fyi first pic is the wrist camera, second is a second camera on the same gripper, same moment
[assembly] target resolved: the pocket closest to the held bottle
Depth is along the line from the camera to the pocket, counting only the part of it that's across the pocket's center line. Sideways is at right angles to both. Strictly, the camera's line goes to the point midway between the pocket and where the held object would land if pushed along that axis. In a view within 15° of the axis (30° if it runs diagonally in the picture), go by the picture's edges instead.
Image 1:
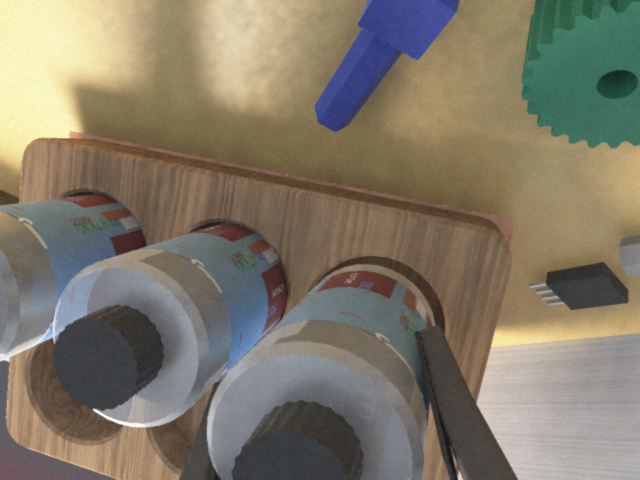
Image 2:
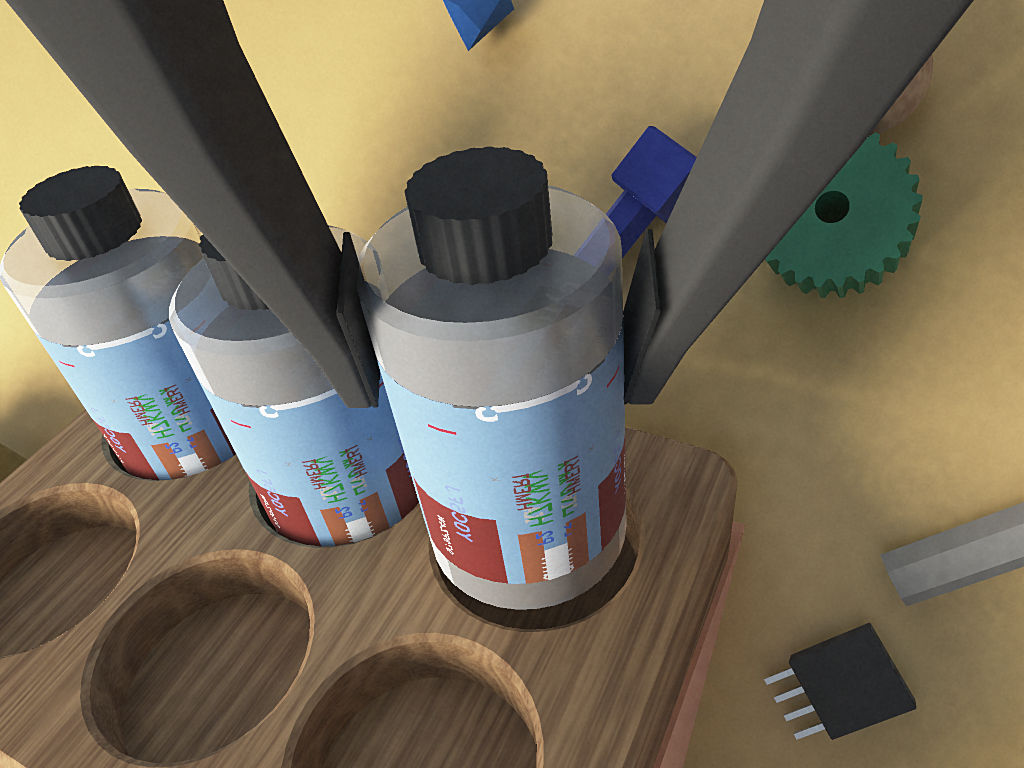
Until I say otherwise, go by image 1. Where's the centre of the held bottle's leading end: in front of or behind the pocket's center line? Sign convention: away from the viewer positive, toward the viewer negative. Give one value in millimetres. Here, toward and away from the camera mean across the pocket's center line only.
0.9
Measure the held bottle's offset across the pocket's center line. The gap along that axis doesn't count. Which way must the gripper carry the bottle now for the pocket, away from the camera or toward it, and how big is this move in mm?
Toward the camera, 0.9 mm.
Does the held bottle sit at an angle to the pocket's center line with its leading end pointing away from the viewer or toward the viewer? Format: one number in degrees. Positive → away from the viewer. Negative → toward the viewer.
0
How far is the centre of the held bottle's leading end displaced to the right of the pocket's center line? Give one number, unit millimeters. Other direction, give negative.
-1.2
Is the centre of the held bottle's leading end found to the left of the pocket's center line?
yes
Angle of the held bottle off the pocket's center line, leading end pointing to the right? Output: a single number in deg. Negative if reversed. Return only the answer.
0
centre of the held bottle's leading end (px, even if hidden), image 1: (367, 328)
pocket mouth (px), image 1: (372, 326)
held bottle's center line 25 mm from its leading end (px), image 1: (355, 354)
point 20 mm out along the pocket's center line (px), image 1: (363, 345)
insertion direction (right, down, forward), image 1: [0.24, -0.16, 0.96]
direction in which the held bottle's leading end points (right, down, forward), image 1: [0.24, -0.16, 0.96]
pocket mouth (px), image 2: (535, 532)
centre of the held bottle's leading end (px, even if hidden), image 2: (528, 527)
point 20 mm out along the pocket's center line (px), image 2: (527, 479)
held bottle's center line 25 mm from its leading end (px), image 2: (518, 458)
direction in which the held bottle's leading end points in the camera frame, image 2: [0.11, 0.73, 0.68]
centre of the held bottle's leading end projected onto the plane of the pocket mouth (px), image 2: (529, 532)
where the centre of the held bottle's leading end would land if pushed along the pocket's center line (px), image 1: (368, 326)
